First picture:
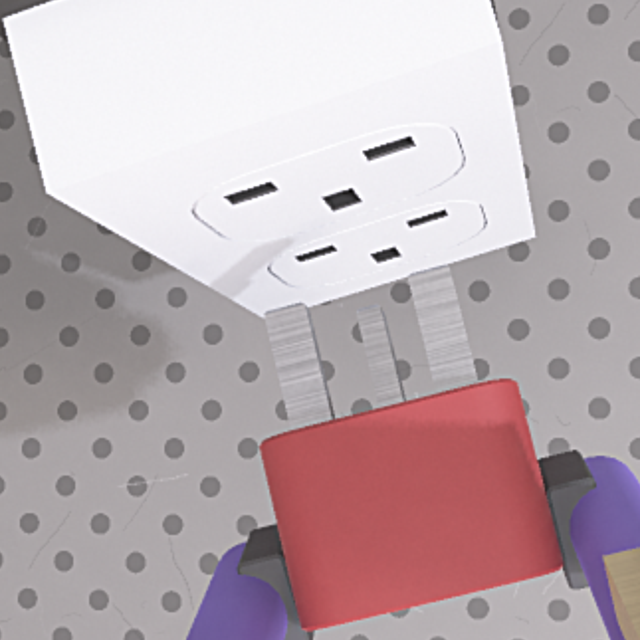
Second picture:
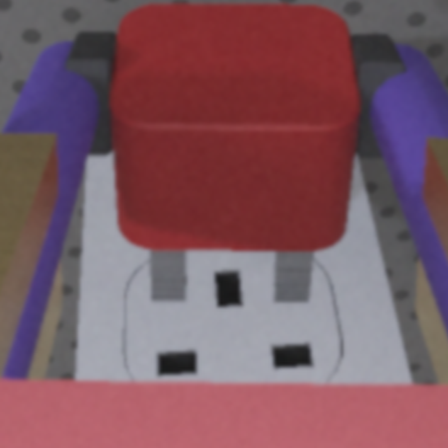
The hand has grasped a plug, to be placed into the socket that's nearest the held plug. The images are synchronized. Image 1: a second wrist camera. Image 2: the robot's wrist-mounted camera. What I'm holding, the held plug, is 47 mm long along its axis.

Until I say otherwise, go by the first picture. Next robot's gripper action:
Turn the plug 4° anticlockwise, as seen from its rear end. Then push it straight in.
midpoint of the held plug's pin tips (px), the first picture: (364, 301)
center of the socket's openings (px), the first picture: (333, 187)
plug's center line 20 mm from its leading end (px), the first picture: (394, 425)
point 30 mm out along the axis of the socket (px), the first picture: (382, 368)
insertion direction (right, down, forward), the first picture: [-0.26, -0.96, 0.10]
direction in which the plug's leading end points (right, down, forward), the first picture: [-0.24, -0.97, 0.10]
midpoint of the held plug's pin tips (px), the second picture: (229, 253)
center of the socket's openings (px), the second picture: (231, 318)
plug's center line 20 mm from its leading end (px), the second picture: (231, 178)
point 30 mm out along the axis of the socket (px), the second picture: (228, 213)
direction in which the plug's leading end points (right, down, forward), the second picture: [0.00, 0.82, 0.58]
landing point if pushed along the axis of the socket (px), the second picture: (231, 318)
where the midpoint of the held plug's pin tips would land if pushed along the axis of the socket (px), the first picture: (333, 187)
